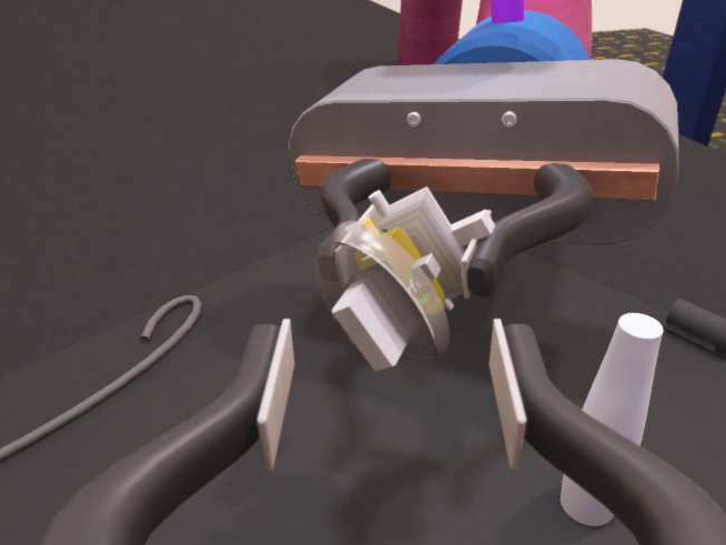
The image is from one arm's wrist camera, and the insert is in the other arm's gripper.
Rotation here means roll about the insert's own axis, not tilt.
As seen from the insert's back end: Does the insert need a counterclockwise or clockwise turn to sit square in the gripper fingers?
Counterclockwise
